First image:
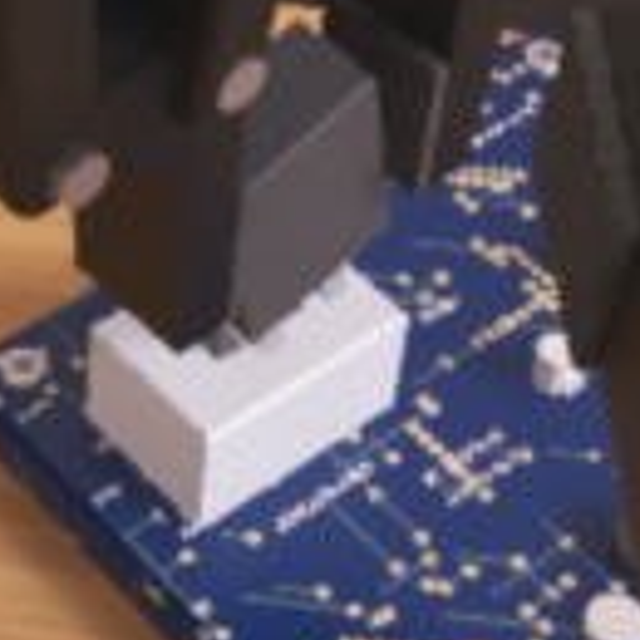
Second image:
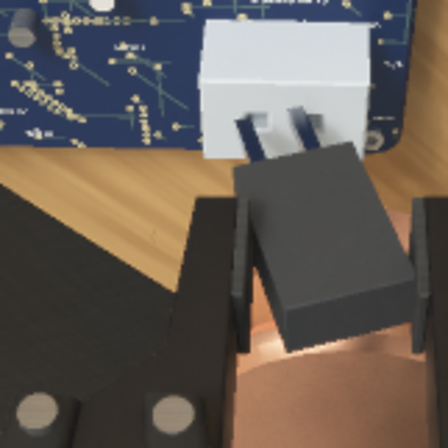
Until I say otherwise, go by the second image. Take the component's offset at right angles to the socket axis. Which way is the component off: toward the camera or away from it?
Toward the camera, 4.1 mm.
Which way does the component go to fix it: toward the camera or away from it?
Away from the camera, 4.1 mm.
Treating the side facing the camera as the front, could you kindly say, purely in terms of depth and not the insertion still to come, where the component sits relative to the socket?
In front of it
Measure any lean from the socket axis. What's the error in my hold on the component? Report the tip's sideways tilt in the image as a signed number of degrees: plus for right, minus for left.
-17°
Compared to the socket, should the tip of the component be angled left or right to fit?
Right.
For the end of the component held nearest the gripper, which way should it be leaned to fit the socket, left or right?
left
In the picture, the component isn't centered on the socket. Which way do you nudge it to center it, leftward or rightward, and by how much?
Rightward, 2.3 mm
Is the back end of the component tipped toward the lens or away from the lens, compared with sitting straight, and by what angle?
Toward the lens, 6°
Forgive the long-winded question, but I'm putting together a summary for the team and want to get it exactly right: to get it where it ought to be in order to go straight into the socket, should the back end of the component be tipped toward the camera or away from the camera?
Away
